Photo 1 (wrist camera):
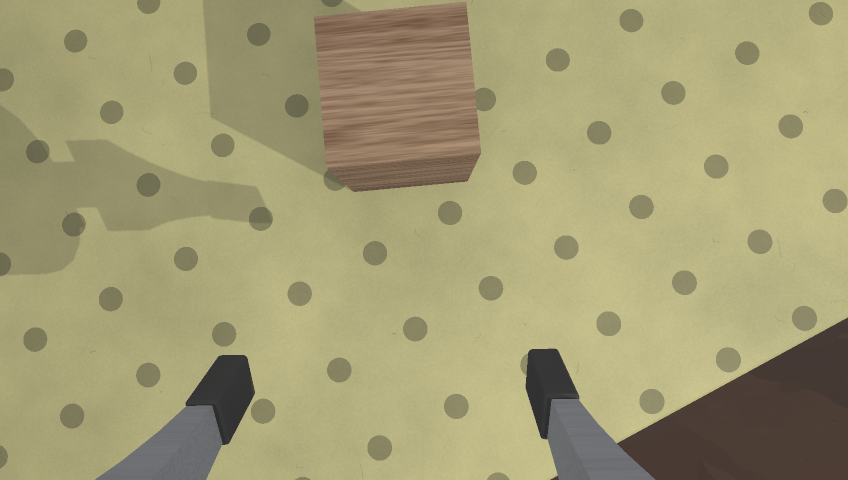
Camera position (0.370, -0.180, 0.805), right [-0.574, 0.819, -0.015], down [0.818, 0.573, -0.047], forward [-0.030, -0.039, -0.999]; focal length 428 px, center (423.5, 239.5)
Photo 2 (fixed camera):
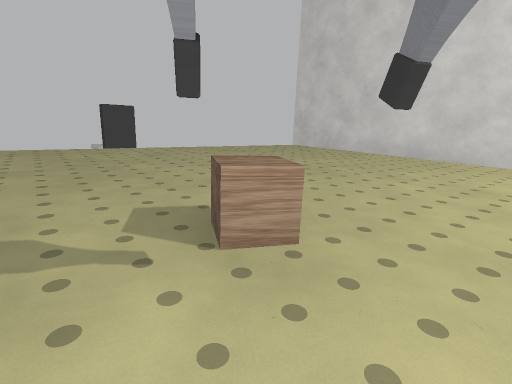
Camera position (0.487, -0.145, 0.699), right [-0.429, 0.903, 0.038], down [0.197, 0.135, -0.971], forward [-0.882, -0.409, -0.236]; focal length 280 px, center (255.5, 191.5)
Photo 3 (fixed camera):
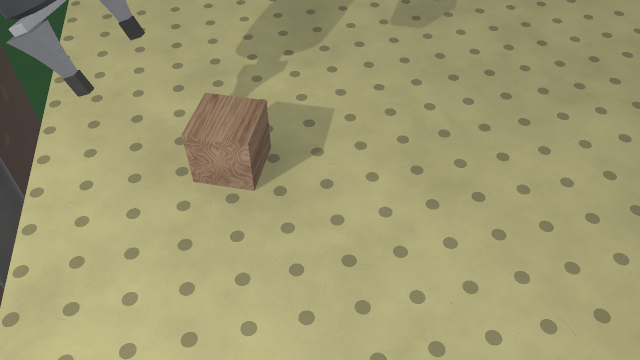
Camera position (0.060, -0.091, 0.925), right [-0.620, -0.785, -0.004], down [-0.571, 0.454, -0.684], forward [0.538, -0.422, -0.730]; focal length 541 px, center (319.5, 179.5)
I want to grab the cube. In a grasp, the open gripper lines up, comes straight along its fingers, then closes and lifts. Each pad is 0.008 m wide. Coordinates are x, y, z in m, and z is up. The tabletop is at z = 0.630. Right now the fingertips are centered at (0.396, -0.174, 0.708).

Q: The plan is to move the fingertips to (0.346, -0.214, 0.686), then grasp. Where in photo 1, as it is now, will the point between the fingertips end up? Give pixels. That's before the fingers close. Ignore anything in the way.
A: (381, 119)

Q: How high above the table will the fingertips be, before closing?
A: 0.056 m

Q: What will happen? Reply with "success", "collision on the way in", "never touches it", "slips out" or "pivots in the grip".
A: never touches it

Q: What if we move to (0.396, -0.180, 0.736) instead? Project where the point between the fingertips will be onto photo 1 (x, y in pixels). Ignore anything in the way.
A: (340, 394)
